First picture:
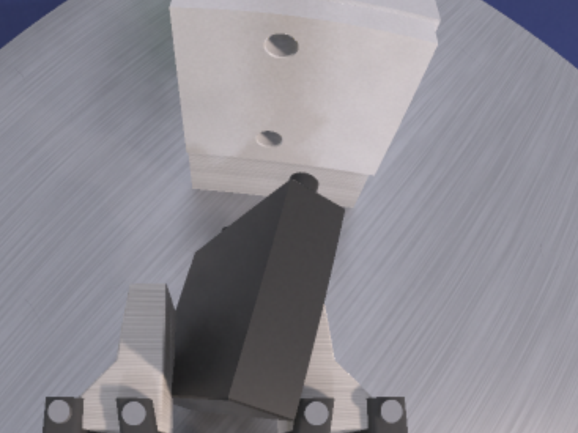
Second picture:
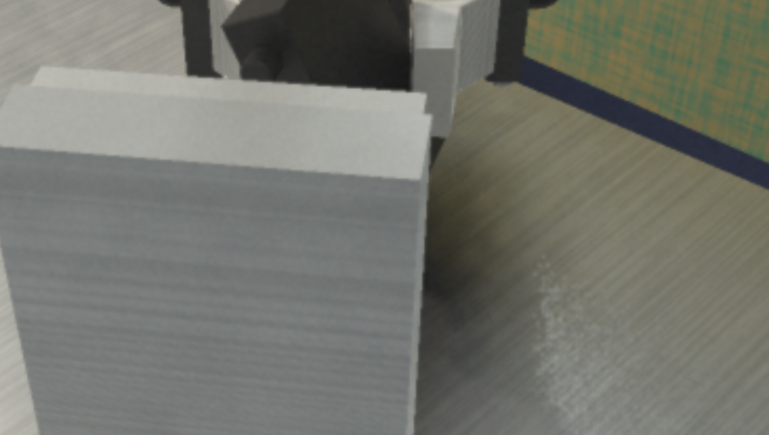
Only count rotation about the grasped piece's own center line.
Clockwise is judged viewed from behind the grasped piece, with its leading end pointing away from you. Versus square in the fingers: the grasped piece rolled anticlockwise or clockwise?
Clockwise
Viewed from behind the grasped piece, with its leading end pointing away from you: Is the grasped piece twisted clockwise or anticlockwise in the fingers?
Clockwise
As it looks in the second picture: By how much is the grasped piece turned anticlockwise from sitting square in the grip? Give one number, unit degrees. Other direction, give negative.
24
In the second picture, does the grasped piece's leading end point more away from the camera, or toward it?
Toward
